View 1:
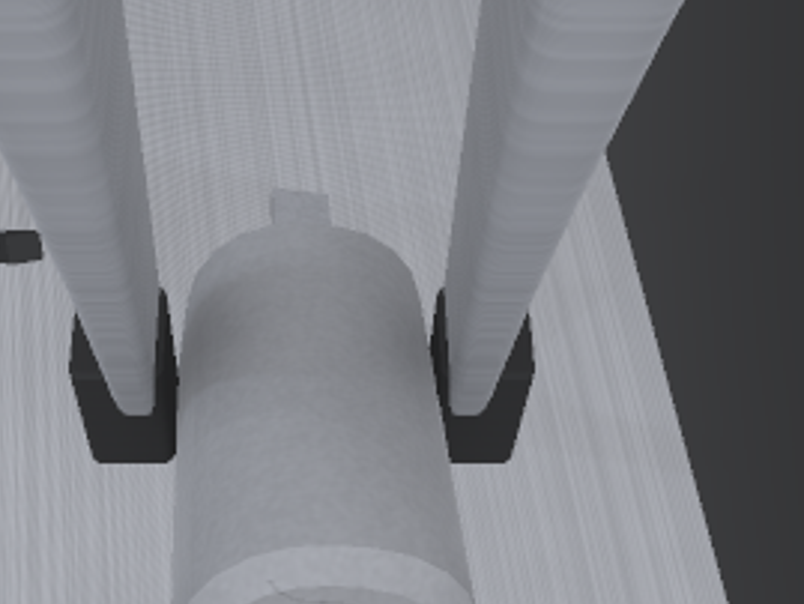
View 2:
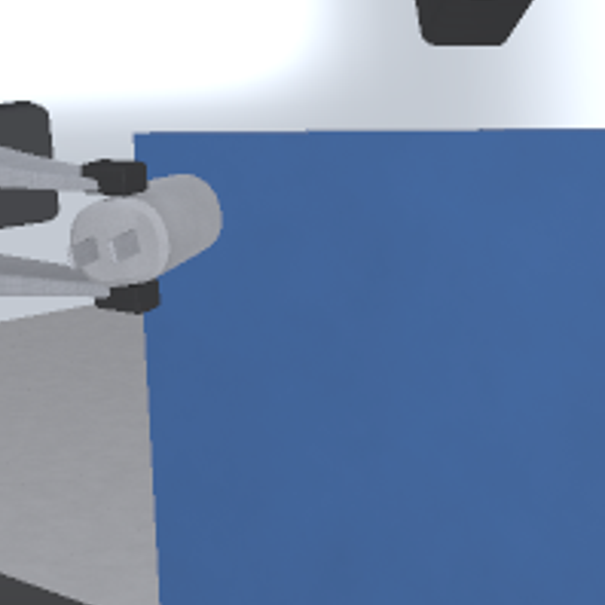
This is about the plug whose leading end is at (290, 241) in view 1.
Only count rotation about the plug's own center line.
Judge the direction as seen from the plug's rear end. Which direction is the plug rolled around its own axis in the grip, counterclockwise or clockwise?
clockwise
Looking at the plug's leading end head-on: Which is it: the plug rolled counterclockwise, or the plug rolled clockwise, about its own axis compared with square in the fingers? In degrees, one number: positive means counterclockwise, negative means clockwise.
9
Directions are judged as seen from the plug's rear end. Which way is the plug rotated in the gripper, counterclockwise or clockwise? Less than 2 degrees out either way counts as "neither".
clockwise
